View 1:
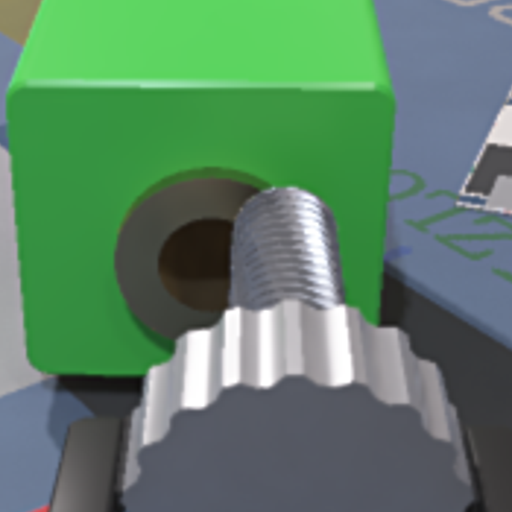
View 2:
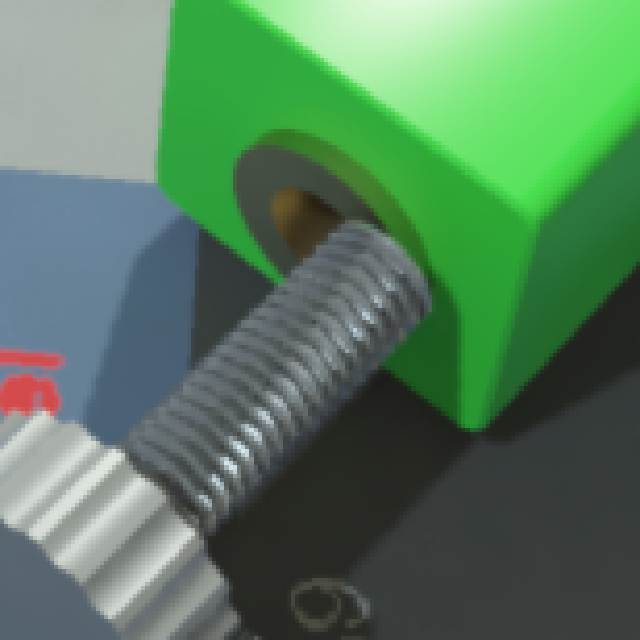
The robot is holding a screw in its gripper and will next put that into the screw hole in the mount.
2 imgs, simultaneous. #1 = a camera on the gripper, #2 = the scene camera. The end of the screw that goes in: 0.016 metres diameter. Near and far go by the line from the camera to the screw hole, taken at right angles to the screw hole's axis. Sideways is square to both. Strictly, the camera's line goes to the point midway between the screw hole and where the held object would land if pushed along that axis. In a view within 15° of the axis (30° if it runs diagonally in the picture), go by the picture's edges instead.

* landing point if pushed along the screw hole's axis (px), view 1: [284, 224]
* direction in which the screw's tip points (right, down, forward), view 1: [0.05, -0.53, 0.84]
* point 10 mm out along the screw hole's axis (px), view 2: [273, 288]
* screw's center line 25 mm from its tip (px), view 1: [288, 319]
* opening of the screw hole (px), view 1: [212, 266]
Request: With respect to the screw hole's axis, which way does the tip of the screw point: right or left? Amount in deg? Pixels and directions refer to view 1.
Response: 0°
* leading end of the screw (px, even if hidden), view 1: [284, 231]
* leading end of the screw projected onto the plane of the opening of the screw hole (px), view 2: [395, 258]
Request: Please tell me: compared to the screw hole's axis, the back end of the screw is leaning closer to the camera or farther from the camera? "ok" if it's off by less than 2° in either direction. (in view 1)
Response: ok
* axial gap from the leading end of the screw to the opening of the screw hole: 2.1 mm
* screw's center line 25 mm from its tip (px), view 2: [258, 395]
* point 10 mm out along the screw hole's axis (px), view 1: [210, 299]
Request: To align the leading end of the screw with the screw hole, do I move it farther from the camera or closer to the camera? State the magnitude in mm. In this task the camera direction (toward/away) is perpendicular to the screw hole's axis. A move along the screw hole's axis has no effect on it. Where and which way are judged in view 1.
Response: 7.4 mm farther
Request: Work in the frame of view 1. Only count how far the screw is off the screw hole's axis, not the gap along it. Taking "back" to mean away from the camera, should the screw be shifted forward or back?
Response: back
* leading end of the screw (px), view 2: [384, 268]
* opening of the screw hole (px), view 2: [322, 240]
